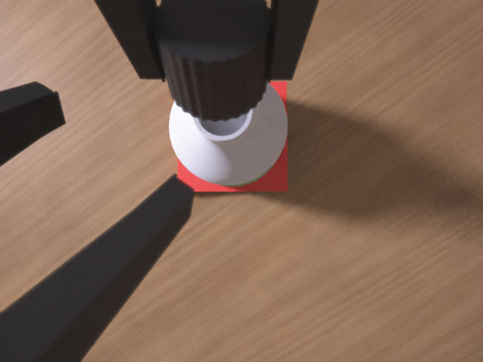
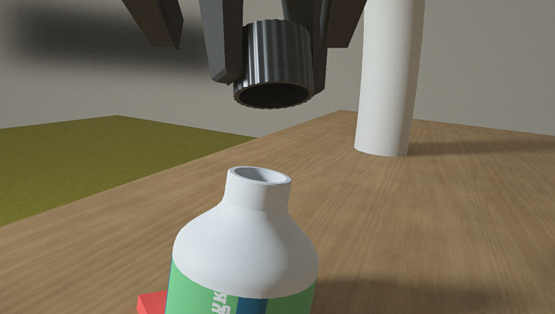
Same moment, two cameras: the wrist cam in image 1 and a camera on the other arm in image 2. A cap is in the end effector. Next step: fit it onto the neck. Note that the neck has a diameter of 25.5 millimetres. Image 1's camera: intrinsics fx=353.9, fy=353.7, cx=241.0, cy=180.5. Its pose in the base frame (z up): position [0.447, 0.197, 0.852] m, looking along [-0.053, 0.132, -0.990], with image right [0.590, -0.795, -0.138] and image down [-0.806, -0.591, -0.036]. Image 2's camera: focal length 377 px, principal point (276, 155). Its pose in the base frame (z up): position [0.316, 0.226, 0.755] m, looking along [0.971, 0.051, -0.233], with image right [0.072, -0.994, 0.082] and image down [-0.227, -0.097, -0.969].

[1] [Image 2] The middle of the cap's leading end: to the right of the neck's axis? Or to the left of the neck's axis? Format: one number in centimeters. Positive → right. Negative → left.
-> 0.03
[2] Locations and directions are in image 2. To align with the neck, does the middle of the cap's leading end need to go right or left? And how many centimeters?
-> 0.03 cm left
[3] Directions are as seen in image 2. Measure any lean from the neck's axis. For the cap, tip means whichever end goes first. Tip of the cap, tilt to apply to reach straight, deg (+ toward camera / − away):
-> -22°
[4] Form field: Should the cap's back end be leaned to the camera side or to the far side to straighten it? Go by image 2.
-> The back end should be leaned 22° to the camera side.
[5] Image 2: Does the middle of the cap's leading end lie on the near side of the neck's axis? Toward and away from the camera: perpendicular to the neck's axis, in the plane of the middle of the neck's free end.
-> no
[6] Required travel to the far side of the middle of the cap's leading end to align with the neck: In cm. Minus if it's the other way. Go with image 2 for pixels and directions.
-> -0.23
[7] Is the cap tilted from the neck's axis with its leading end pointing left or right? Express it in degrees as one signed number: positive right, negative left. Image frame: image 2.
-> 12
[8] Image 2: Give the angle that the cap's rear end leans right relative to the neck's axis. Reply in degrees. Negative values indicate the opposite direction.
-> -12
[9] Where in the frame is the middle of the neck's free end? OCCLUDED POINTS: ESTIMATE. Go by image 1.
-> (222, 110)
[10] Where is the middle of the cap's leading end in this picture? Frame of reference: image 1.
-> (218, 81)
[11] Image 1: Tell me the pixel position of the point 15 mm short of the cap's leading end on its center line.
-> (214, 44)
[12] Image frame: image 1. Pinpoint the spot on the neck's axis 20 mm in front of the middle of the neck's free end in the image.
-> (217, 96)
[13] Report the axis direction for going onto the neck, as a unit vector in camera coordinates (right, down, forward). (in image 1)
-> [0.04, 0.04, 1.00]
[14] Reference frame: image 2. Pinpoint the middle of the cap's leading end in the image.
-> (274, 96)
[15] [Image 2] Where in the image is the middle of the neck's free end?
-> (260, 174)
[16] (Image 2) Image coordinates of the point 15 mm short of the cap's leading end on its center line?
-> (272, 60)
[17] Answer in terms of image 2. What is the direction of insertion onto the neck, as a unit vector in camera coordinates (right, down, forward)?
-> [-0.17, 0.97, 0.18]
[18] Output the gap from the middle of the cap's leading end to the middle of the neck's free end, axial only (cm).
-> 3.07
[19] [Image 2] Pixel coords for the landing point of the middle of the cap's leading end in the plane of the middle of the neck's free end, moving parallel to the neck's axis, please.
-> (261, 173)
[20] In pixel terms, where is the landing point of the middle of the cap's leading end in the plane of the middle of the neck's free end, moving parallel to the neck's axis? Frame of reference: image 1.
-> (225, 105)
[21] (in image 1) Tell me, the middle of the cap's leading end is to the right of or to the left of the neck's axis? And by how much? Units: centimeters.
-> 0.15 cm right
